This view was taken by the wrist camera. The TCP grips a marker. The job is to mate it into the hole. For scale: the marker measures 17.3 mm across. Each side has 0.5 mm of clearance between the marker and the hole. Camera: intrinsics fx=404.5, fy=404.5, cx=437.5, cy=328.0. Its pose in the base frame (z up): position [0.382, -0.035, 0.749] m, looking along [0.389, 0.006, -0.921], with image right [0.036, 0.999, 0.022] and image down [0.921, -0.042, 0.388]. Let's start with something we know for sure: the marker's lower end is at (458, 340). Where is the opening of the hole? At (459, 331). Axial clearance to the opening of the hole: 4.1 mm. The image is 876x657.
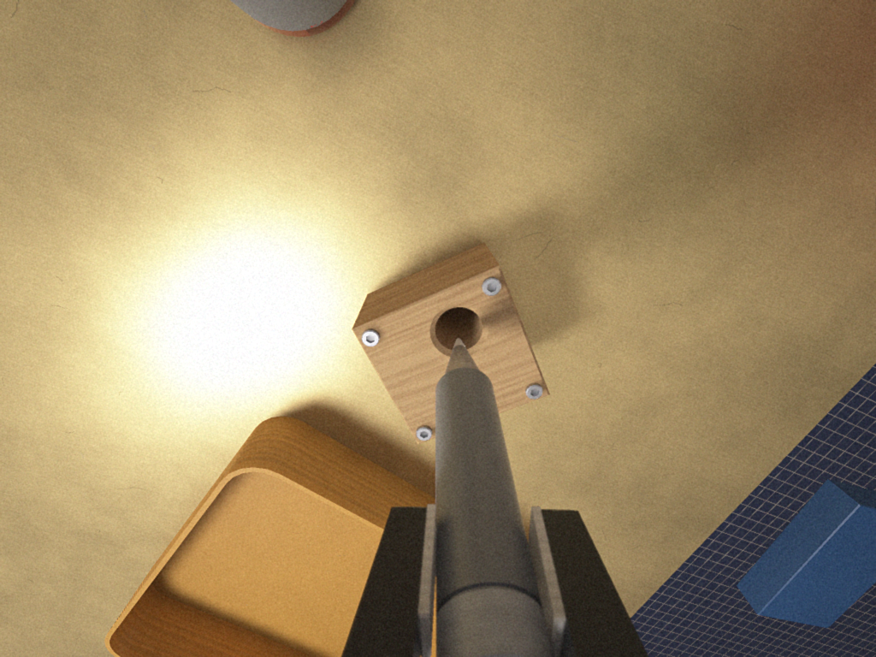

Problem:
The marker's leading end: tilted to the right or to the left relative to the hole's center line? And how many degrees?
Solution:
1° right

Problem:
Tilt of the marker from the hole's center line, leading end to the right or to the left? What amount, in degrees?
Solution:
1° right

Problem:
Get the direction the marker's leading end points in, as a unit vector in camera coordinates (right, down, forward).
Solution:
[-0.01, -0.45, 0.89]

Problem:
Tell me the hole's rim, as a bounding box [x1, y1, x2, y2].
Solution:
[435, 308, 483, 353]

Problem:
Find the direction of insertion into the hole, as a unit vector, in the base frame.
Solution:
[0.00, 0.00, -1.00]

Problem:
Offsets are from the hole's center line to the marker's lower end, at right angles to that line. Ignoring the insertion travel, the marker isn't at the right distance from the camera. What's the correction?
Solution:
Bring it closer to the camera.

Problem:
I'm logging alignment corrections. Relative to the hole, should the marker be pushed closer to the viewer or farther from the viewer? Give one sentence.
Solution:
It should be pushed closer to the viewer.

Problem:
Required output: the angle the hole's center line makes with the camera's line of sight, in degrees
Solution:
24

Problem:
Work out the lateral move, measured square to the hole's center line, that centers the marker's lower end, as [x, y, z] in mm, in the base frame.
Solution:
[-1.7, 0.6, 0.0]

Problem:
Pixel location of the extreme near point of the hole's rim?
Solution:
(455, 309)

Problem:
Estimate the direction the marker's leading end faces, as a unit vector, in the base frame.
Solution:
[-0.06, 0.02, -1.00]

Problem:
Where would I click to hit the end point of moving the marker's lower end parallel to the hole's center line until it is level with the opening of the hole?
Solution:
(457, 335)

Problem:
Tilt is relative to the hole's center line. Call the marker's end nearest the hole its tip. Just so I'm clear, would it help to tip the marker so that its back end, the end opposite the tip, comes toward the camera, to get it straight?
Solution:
Yes

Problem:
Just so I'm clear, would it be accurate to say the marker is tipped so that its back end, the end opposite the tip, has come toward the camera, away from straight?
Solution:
No

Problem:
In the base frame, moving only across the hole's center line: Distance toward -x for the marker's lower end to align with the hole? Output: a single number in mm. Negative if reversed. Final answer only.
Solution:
1.7

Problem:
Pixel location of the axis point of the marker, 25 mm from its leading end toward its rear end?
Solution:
(462, 378)

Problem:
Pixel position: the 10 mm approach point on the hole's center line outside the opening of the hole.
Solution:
(461, 342)

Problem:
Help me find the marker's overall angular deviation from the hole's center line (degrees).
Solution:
4
